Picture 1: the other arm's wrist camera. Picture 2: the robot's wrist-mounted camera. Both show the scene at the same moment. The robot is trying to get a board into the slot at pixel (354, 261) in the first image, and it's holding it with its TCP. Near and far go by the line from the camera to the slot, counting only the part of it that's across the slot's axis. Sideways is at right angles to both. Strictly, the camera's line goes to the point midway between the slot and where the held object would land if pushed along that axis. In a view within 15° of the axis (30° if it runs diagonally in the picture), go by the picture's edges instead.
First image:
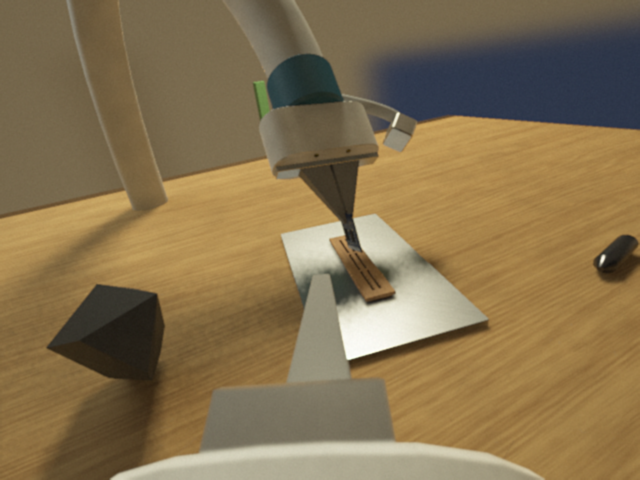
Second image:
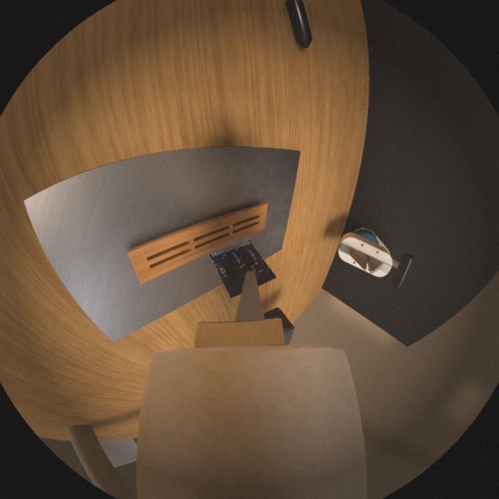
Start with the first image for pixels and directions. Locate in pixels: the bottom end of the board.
(355,250)
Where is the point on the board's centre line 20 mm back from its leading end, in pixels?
(349,231)
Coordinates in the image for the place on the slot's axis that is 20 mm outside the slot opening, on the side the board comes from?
(353,244)
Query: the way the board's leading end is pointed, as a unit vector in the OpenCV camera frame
[0.29, 0.93, 0.23]
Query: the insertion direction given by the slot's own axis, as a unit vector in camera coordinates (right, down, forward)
[0.12, 0.88, 0.46]
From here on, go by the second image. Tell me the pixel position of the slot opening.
(213,240)
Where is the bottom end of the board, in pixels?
(229,247)
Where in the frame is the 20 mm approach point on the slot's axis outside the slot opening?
(228,252)
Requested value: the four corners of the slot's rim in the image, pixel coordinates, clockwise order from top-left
(194,246), (229,232), (229,235), (195,249)
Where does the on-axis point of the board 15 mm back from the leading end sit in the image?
(238,261)
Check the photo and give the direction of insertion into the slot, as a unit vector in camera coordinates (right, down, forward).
[-0.68, -0.47, 0.55]
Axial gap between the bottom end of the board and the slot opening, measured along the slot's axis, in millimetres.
15.9 mm
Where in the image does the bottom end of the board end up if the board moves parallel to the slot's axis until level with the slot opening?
(217,238)
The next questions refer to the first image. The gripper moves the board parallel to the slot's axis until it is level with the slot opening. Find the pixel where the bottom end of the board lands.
(356,263)
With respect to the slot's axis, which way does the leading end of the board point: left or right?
Right
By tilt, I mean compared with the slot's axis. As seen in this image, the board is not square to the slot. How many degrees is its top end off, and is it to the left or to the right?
10 degrees, to the left
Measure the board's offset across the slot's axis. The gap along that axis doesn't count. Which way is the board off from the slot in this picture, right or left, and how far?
Right, 1.7 mm
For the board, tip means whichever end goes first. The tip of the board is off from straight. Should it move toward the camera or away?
away
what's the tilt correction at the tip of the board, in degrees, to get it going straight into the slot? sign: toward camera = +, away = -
-13°
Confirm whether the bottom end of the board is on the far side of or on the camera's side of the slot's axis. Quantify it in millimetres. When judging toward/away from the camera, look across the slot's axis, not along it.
3.9 mm to the camera's side
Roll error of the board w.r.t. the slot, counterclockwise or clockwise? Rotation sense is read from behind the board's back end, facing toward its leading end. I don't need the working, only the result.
Counterclockwise
